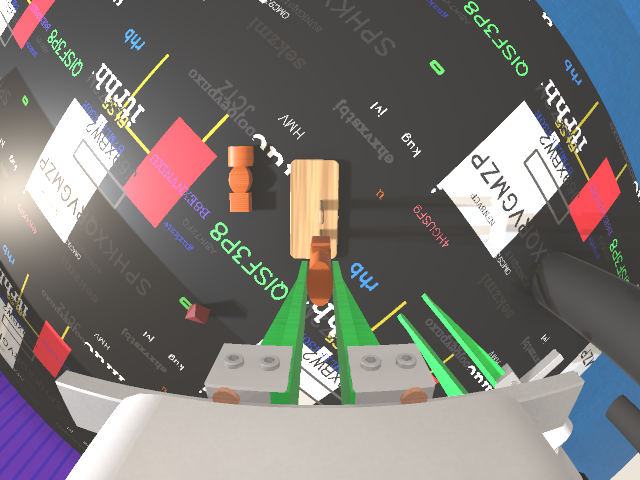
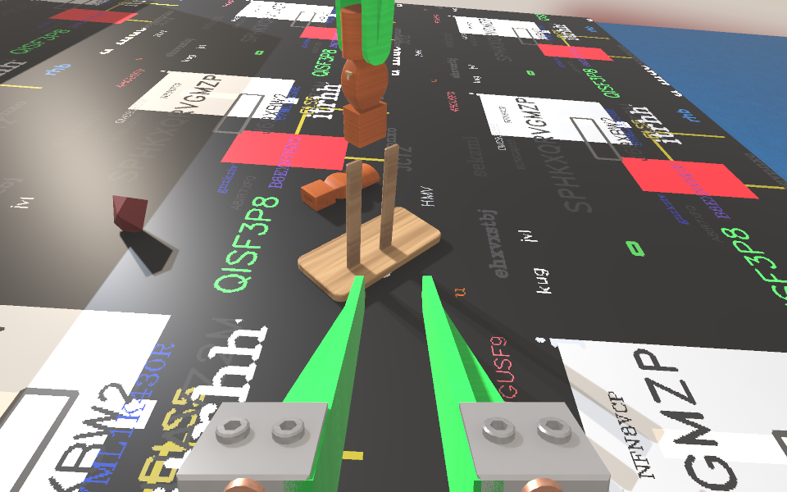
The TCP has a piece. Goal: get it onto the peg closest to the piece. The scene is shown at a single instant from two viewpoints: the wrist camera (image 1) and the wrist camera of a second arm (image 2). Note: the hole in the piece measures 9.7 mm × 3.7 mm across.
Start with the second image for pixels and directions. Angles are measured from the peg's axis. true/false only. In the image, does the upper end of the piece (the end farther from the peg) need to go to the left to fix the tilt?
false
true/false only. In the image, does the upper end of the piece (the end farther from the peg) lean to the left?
true
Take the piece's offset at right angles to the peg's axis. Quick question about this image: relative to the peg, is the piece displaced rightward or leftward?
It's displaced rightward.
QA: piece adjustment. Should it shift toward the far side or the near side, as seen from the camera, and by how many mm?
Near side, 4.6 mm
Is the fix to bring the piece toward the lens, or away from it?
Toward the lens, 4.6 mm.
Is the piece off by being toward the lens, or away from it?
Away from the lens, 4.6 mm.
